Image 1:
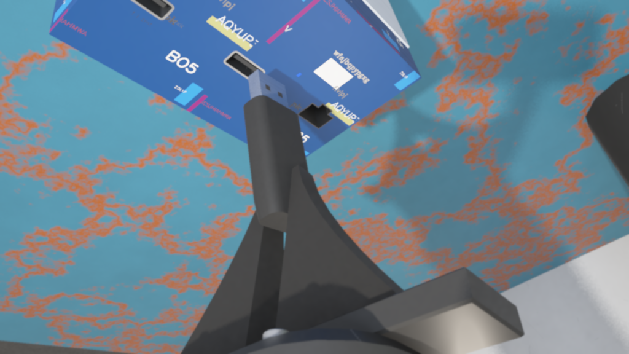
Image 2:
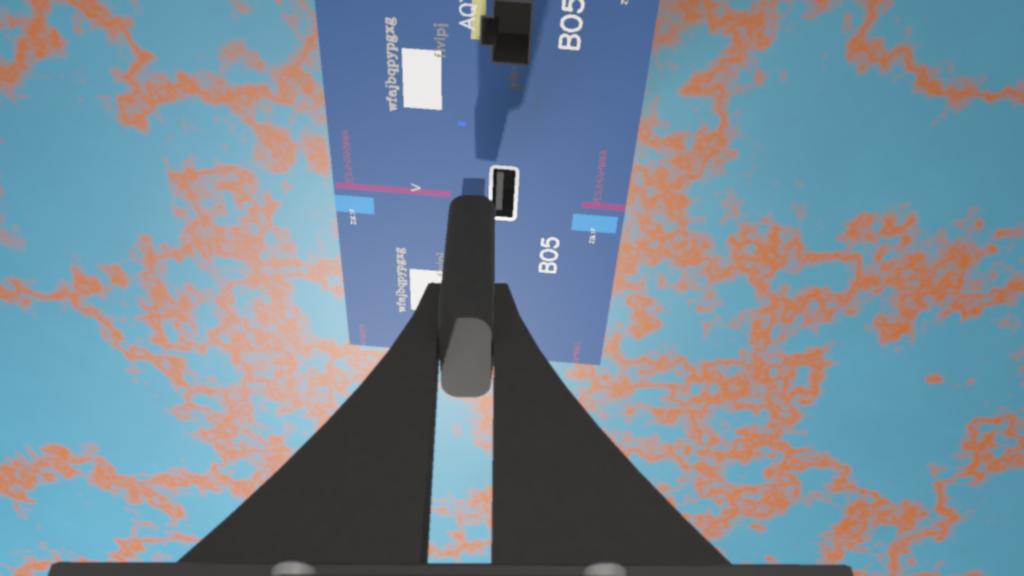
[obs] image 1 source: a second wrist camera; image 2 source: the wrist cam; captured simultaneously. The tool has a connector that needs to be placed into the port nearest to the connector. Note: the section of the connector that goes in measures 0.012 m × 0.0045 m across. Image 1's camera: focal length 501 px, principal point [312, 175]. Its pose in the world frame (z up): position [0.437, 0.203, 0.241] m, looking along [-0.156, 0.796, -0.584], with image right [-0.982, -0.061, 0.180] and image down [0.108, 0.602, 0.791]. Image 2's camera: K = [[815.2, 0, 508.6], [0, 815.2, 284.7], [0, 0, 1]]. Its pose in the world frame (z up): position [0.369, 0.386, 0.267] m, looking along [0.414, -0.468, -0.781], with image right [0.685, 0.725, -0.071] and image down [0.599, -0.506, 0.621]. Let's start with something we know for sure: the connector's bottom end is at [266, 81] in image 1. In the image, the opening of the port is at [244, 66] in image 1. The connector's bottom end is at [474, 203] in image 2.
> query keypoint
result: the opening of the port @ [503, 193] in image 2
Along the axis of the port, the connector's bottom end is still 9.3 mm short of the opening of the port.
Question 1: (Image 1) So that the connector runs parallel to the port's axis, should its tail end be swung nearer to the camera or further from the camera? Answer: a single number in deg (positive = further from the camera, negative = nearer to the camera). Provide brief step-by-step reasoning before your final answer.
Leading end at [266, 81]
30 mm back along its center line: [278, 161]
If it were straight, that would be at [280, 155]
The difference has a component of 6.1 px further from the camera
At about 2.24 px/mm, that's 6.1 / 2.24 = 2.7 mm
Its tail end leans asin(2.7 / 30) = 5° that way, so its leading end points nearer to the camera
Answer: -5

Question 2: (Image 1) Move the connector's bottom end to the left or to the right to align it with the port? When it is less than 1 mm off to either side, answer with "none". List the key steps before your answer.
Leading end at [266, 81], port at [244, 66]
Gap along the axis ≈ 9.3 mm
Pushed straight in, it lands at [263, 61]
Its miss has a component of 19.1 px to the right
Scale that way ≈ 3.12 px/mm
Offset = 19.1 / 3.12 = 6.1 mm
Answer: Left

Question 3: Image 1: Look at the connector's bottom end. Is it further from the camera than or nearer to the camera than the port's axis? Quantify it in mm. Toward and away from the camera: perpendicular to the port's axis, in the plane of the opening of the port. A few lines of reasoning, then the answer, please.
Image 1: leading end at [266, 81], port at [244, 66]
Image 2: leading end at [474, 203], port at [503, 193]
Let g be the gap along the axis, d the offset away from image 1's camera, and s the offset to the right in image 1
s ≈ 6.1 mm
In image 1 it looks 5.1 mm out along the axis: 0.66 g + 0.76 d - 0.02 s = 5.1
In image 2 it looks 2.9 mm out along the axis: 0.54 g - 0.7 d - 0.47 s = 2.9
Solving: g = 9.2 mm, d = -1.1 mm
Answer: Nearer, 1.1 mm

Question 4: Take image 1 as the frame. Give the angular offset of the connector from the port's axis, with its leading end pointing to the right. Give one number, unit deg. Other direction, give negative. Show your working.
Leading end at [266, 81]
30 mm back along its center line: [278, 161]
If it were straight, that would be at [280, 155]
The difference has a component of 2.5 px to the left
At about 3.61 px/mm, that's 2.5 / 3.61 = 0.7 mm
Its tail end leans asin(0.7 / 30) = 1° that way, so its leading end points to the right
Answer: 1

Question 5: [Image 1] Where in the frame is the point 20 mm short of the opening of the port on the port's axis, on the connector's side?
[251, 111]

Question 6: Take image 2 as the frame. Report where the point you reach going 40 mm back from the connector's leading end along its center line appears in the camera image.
[467, 322]

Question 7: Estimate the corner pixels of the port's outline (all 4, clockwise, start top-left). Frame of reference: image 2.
[493, 167], [516, 169], [513, 218], [491, 216]

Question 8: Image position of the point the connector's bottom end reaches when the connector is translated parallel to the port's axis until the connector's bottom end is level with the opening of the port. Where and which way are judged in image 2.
[478, 180]

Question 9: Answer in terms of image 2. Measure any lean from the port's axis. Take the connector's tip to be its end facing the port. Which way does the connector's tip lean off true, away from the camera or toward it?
Away

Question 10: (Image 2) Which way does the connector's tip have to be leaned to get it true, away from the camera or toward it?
Toward

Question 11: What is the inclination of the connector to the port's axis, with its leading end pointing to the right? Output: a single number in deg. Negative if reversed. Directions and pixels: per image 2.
-4
